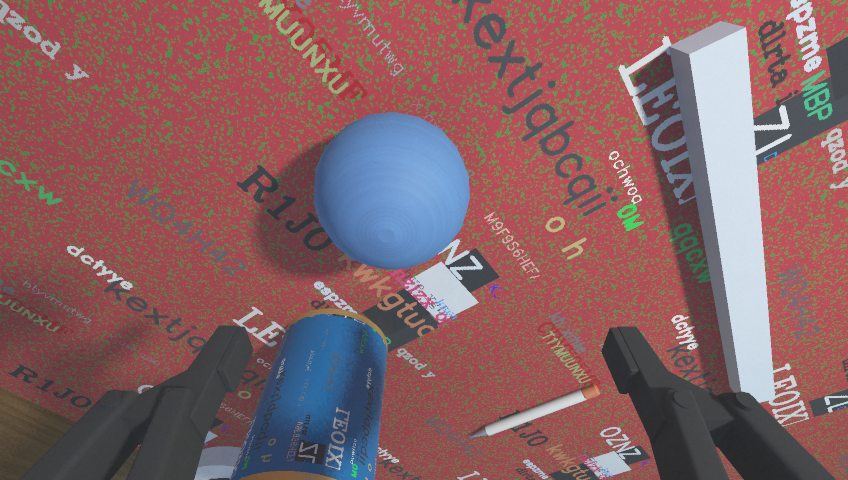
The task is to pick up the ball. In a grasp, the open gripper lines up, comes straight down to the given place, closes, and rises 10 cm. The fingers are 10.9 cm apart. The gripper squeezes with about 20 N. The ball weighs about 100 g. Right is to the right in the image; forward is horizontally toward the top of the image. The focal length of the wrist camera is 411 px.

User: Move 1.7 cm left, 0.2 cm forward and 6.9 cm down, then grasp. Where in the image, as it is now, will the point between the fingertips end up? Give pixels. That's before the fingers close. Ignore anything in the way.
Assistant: (388, 214)

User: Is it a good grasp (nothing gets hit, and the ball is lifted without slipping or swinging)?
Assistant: Yes
